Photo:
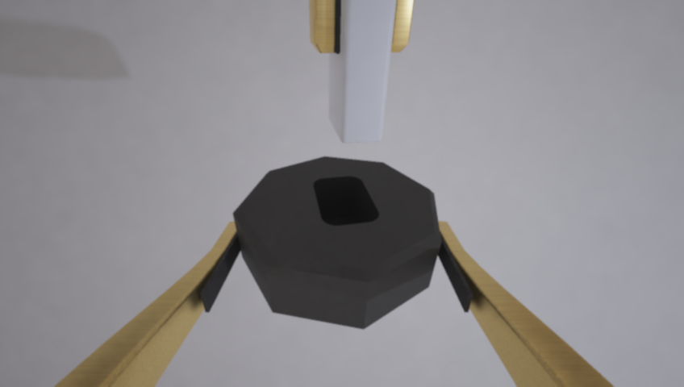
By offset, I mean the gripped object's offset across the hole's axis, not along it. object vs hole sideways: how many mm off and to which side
2 mm, right

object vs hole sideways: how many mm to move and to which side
2 mm, left

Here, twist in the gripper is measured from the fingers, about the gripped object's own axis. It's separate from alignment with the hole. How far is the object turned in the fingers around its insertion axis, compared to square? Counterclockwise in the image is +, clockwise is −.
-4°

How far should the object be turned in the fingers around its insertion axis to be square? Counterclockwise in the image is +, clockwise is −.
4°
